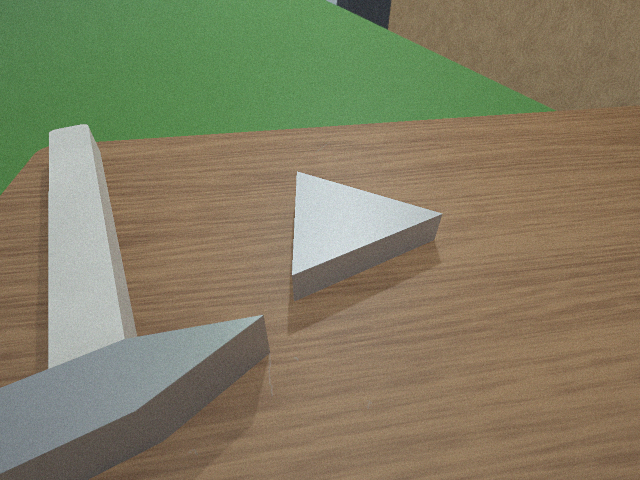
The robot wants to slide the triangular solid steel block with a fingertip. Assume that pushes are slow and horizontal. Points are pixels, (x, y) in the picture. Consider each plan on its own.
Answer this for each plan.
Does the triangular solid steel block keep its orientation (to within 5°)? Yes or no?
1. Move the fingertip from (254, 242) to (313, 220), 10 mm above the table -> No
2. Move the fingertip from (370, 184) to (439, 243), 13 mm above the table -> No
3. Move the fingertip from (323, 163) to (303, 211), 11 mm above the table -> No
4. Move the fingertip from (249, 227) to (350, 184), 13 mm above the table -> No
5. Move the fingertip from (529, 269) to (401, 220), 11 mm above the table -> No
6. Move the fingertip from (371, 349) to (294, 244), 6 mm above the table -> No
